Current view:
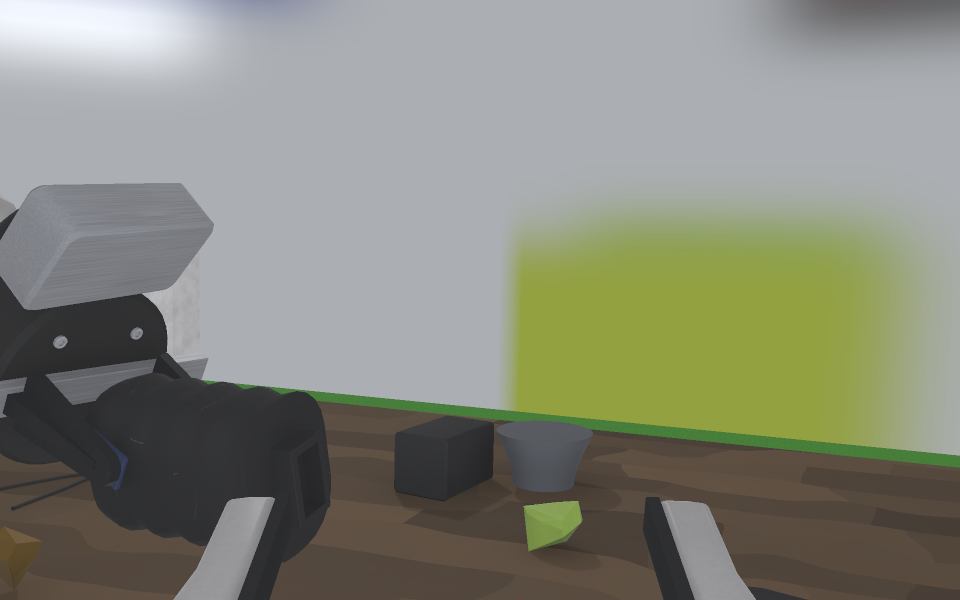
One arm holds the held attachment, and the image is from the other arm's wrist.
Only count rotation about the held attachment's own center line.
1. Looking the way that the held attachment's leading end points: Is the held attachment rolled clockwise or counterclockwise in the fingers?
Clockwise

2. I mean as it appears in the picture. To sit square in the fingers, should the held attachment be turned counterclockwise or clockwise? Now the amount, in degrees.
Clockwise, 13°

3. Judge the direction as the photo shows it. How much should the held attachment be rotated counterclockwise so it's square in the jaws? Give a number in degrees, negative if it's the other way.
-13
